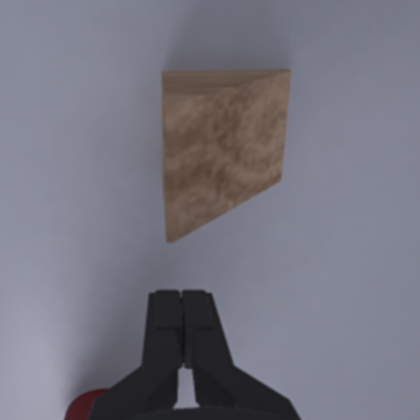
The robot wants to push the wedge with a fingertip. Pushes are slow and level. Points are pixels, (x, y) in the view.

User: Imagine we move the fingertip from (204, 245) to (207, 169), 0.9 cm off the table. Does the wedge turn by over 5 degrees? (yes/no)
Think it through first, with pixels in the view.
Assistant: In the view, it goes mostly up.
The center of mass is at (210, 141). Projected to the push's height, it's at (207, 135).
The push's line passes through the center of mass.
Pushing up, through the center of mass, slides it with almost no turn.
Answer: no
